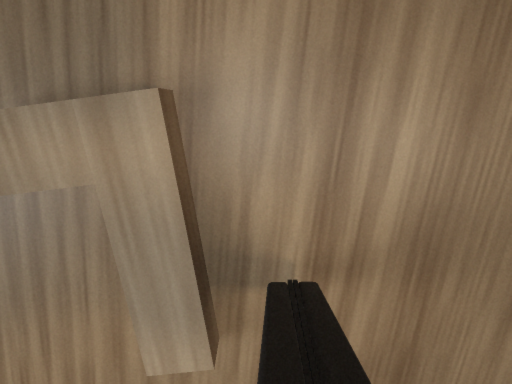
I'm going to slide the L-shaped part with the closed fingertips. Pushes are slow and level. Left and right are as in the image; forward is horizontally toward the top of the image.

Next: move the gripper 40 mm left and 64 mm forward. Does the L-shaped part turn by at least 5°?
Yes.

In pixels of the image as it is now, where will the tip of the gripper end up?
[137, 64]

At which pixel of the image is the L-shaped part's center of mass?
[135, 219]

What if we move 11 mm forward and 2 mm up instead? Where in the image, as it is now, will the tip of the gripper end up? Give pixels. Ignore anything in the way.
[294, 263]

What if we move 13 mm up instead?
[297, 323]
